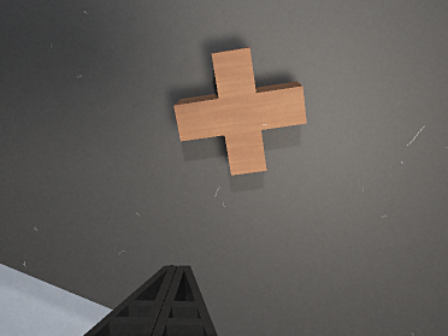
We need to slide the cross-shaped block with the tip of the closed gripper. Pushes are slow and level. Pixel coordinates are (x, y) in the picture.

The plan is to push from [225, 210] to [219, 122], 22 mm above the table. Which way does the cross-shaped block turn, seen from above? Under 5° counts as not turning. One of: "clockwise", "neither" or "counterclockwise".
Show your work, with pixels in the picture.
In the picture, it goes mostly up.
The center of mass is at [240, 110].
The push's line passes left of the center of mass.
Pushing up, left of the center of mass, turns it clockwise.
Answer: clockwise
